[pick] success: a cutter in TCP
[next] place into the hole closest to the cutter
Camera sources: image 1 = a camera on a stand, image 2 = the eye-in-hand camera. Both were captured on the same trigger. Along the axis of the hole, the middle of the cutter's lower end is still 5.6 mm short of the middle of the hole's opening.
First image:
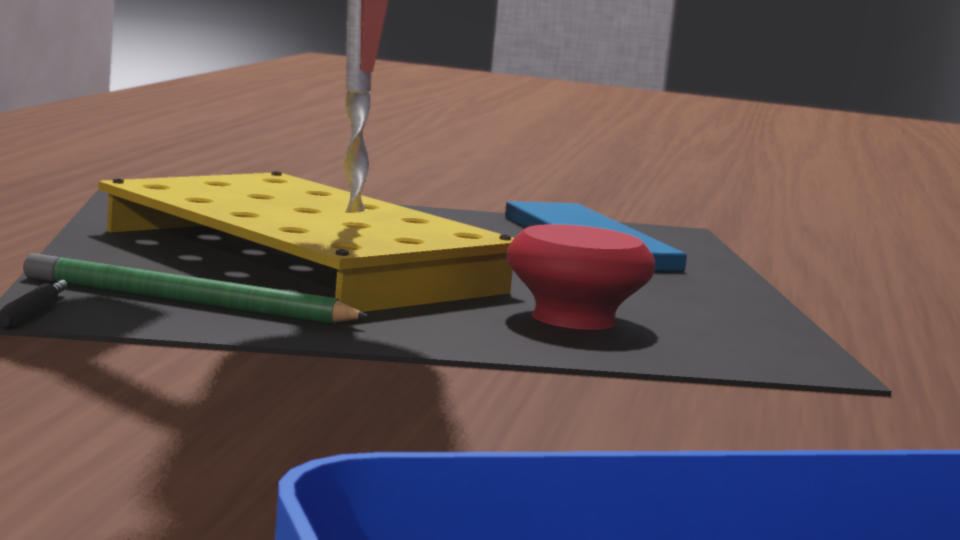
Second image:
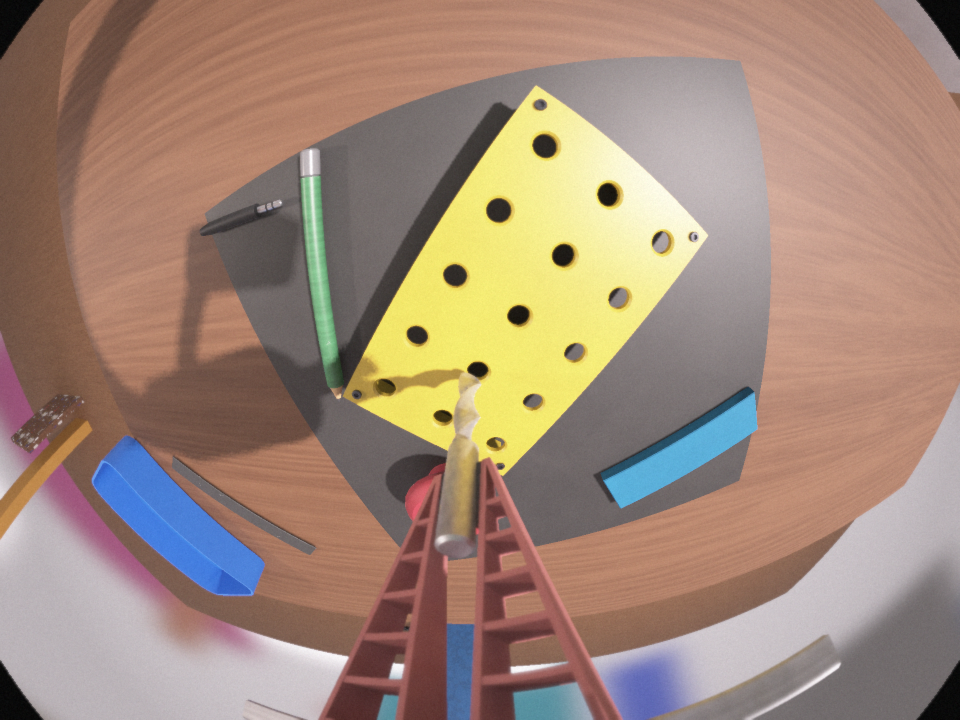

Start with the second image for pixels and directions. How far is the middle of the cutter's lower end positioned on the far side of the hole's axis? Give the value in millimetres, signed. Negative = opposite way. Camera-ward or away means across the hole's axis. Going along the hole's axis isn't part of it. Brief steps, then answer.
The second image: leading end at [470, 379], hole at [477, 372]
The first image: leading end at [355, 211], hole at [356, 225]
Let g be the gap along the axis, d the offset away from the second image's camera, and s the offset to the right in the second image
s ≈ -3.0 mm
In the second image it looks 2.7 mm out along the axis: 0.49 g + 0.87 d + 0.02 s = 2.7
In the first image it looks 5.0 mm out along the axis: 0.98 g - 0.05 d + 0.18 s = 5.0
Solving: g = 5.7 mm, d = 0.0 mm
So: 0.0

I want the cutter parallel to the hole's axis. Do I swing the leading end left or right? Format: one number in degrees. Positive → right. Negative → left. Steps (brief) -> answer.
Leading end at [470, 379]
50 mm back along its center line: [462, 462]
If it were straight, that would be at [467, 468]
The difference has a component of 4.9 px left
At about 3.52 px/mm, that's 4.9 / 3.52 = 1.4 mm
Its back end leans asin(1.4 / 50) = 2° that way, so its leading end points right
So: -2
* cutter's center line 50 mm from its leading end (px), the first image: [358, 75]
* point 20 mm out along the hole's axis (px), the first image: [360, 171]
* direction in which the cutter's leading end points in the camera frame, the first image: [-0.04, 0.97, 0.22]
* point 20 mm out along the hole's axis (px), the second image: [477, 399]
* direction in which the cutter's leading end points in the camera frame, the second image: [0.02, -0.42, 0.91]
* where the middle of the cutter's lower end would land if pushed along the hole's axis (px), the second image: [470, 372]
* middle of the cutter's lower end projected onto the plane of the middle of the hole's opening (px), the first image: [354, 226]

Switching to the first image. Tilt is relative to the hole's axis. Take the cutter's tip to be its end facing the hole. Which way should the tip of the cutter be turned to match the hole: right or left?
Left

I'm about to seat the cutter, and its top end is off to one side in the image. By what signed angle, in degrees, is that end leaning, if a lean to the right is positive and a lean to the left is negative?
-3°

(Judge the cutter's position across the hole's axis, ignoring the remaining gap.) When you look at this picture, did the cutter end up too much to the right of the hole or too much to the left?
left

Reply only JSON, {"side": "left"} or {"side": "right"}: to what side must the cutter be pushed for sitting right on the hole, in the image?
{"side": "right"}
